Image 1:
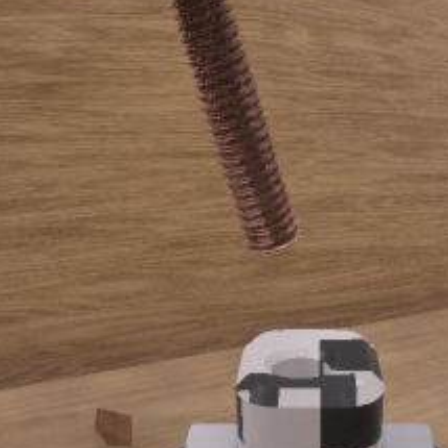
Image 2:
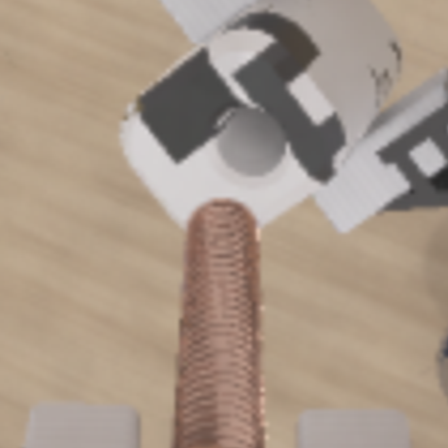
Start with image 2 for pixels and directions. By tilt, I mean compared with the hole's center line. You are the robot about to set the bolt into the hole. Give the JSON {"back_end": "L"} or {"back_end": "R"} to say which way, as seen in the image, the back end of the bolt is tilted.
{"back_end": "R"}
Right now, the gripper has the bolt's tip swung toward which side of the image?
Left
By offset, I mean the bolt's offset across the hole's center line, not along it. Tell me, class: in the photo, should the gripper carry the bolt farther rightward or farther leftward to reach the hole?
It should carry it farther leftward.
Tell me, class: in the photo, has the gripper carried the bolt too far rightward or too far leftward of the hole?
It has carried it too far rightward.
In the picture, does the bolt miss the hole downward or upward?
It misses downward in the picture.
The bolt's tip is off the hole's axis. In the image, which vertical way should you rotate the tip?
Down
